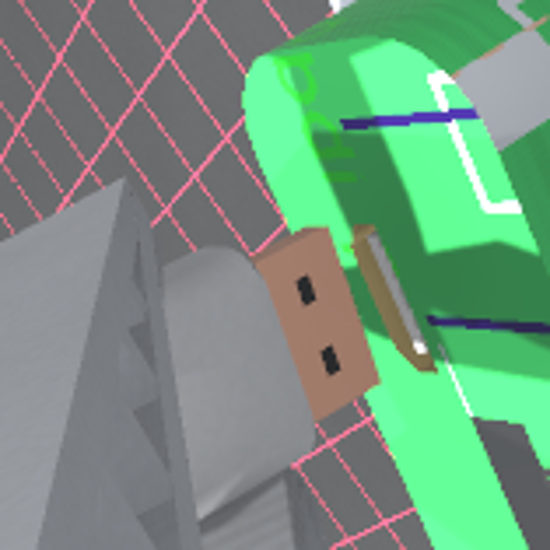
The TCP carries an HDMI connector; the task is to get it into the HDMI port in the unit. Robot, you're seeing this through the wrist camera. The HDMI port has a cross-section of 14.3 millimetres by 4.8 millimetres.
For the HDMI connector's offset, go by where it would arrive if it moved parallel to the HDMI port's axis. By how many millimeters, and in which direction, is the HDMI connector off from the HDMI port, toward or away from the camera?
3.4 mm toward the camera

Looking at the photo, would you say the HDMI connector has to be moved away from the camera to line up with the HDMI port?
Yes

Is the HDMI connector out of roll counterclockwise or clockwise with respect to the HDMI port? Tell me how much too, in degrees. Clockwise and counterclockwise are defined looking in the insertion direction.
Clockwise, 1 degree

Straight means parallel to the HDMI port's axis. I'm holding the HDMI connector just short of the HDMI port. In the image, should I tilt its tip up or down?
Up

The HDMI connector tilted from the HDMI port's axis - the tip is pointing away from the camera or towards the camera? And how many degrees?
Away, 6 degrees

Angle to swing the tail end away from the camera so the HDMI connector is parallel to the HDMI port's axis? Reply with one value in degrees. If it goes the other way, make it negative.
+6

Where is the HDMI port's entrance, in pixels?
[389, 299]

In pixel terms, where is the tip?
[339, 303]

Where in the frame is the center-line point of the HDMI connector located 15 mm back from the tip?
[200, 381]

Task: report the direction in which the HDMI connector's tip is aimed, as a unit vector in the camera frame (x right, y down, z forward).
[0.78, -0.41, 0.46]

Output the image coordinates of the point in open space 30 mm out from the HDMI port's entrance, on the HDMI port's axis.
[113, 487]

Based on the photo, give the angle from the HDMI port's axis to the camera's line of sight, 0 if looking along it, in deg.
60 degrees

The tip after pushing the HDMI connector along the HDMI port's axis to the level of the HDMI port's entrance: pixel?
[392, 267]

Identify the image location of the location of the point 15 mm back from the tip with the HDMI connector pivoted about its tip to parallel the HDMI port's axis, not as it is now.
[199, 397]

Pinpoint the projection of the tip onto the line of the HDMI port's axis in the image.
[337, 334]
